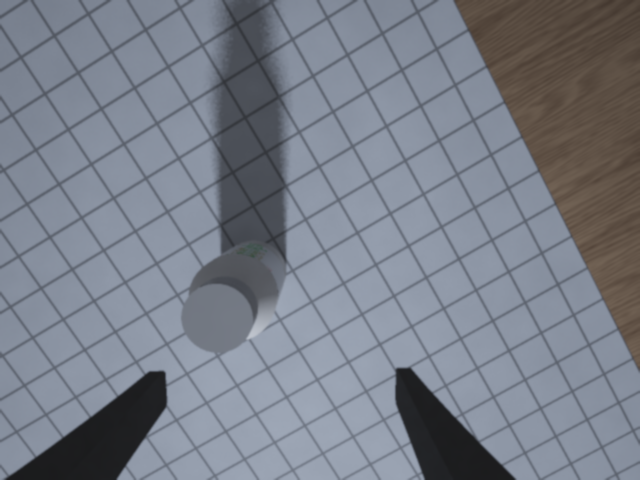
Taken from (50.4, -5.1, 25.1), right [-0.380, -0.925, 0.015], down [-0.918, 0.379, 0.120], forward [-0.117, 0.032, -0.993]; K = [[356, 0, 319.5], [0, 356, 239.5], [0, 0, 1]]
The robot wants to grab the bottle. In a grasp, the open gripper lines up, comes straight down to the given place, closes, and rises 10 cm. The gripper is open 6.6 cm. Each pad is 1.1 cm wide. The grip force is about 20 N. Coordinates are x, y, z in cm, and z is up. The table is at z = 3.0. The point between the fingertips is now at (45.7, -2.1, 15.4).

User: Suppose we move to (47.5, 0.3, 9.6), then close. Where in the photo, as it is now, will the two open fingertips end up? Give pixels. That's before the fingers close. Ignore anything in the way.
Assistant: (153, 304) and (301, 303)

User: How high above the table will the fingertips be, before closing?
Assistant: 6.6 cm

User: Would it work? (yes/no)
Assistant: yes
